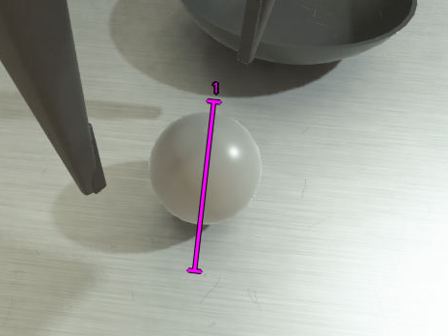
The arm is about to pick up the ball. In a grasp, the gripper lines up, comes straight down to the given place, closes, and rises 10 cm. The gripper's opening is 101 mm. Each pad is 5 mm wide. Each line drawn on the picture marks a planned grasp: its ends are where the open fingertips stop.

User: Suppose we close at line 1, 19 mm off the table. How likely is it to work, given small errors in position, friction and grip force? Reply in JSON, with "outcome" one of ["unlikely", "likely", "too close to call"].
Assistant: {"outcome": "likely"}
